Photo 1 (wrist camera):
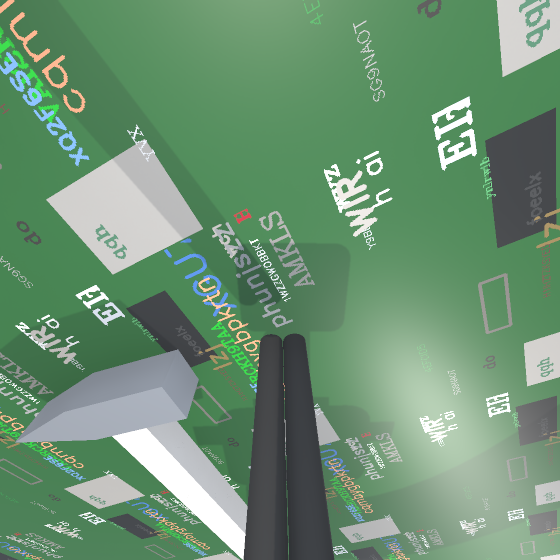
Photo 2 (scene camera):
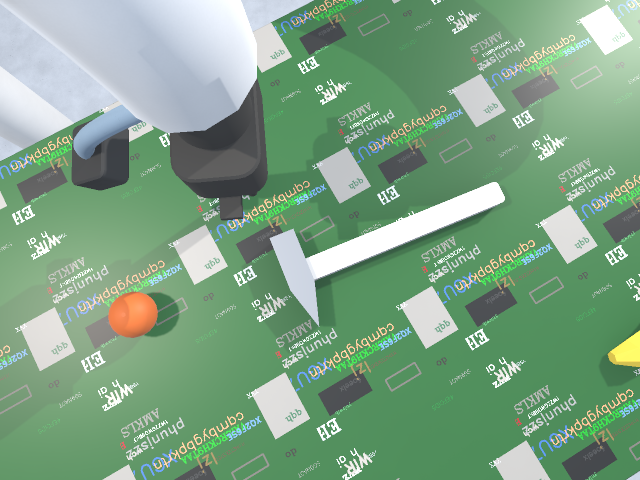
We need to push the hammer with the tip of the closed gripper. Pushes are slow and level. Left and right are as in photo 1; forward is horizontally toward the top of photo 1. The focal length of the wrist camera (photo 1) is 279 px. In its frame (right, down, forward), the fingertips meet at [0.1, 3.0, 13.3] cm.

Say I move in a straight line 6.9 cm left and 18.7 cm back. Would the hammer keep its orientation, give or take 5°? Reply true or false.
false

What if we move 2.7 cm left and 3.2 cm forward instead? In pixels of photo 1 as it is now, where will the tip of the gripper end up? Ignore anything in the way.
[219, 283]

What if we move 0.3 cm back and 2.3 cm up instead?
[283, 385]

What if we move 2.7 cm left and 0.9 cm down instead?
[229, 329]

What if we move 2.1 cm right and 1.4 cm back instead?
[324, 362]

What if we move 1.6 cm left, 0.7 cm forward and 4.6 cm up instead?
[236, 421]

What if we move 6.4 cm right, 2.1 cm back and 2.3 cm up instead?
[428, 412]

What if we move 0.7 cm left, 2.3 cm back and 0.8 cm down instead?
[269, 364]
